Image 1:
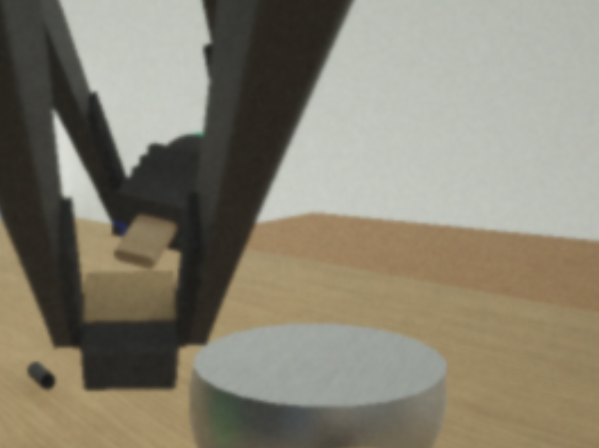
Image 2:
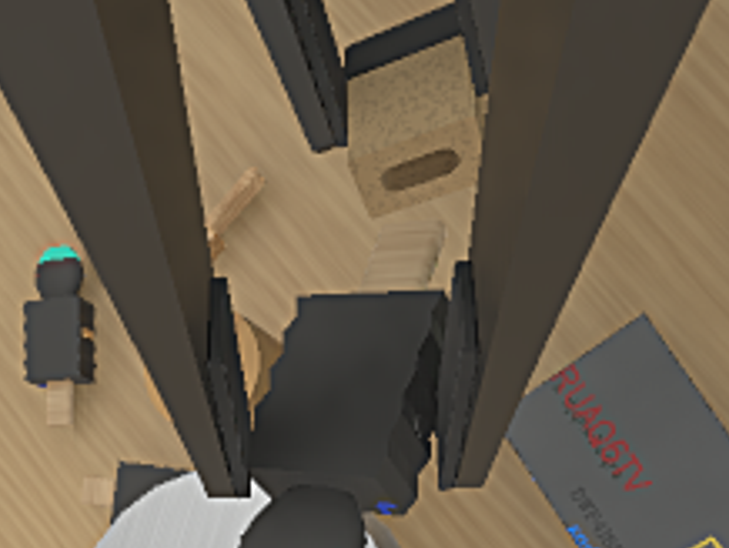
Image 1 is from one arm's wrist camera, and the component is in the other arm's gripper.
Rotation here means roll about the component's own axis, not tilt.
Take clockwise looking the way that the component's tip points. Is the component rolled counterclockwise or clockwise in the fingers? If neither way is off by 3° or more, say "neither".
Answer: counterclockwise
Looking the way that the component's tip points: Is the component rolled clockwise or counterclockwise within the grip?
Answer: counterclockwise
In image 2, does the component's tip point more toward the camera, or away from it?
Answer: away
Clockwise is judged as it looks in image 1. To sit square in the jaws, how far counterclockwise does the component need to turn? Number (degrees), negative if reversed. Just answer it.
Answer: +24
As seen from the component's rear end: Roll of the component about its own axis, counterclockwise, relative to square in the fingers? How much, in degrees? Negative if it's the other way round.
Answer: +24
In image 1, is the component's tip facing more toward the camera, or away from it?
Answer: toward
